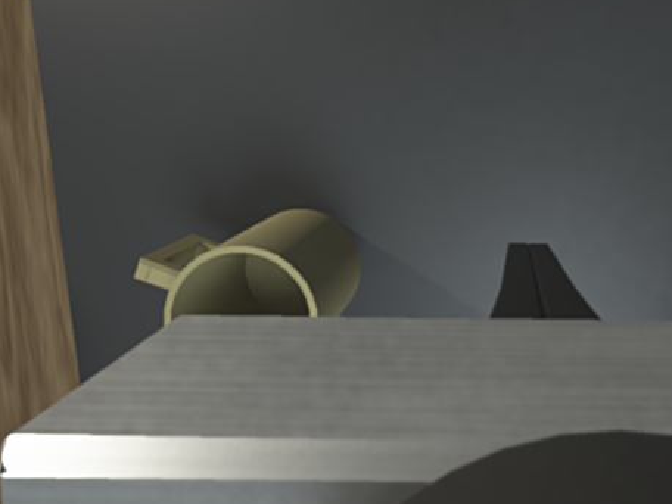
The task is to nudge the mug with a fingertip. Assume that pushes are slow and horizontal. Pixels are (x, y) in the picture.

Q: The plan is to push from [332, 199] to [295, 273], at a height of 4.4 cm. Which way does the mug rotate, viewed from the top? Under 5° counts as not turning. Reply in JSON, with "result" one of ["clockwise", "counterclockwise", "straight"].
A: {"result": "clockwise"}
